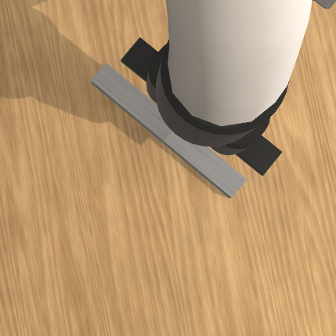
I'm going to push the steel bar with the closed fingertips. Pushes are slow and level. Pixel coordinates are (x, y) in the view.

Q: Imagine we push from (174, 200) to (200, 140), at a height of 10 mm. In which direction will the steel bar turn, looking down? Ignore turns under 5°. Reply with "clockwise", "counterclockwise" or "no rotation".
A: counterclockwise
